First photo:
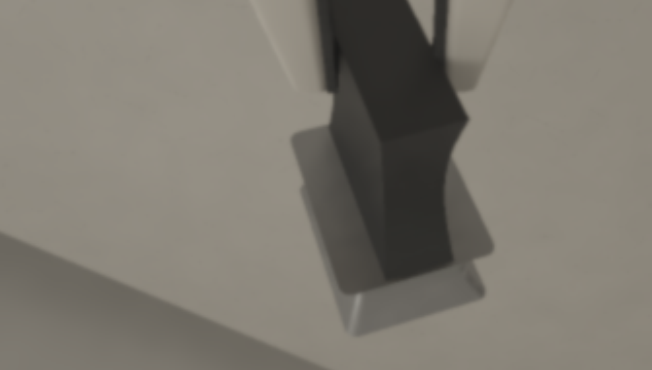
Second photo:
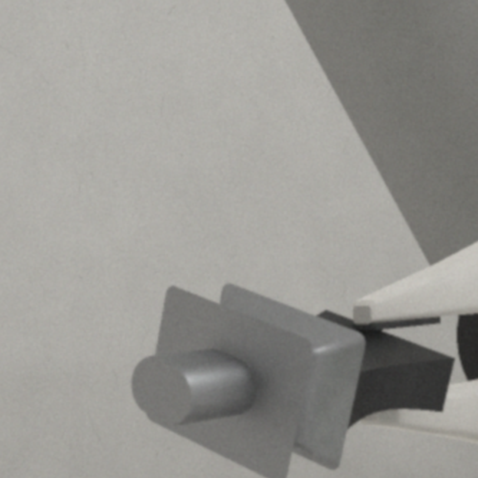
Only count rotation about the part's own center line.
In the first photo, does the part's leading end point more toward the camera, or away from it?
away

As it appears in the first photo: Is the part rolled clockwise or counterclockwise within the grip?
counterclockwise

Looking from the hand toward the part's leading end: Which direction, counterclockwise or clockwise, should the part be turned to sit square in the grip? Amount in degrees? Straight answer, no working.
clockwise, 19 degrees

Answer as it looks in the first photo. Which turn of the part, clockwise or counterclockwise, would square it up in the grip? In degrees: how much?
clockwise, 19 degrees

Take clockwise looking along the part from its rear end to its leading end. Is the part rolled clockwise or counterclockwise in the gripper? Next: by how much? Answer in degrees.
counterclockwise, 19 degrees

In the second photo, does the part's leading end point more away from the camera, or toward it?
toward
